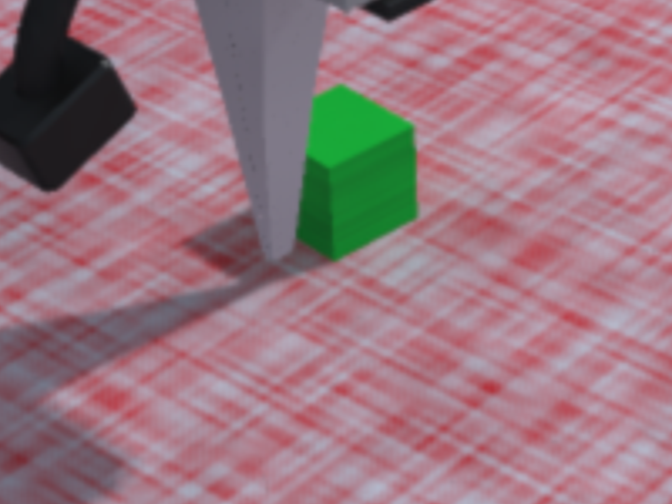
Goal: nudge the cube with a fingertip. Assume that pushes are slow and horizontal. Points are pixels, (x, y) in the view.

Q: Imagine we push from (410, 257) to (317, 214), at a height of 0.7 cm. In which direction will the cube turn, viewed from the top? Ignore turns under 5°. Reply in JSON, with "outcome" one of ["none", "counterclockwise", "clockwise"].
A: {"outcome": "clockwise"}
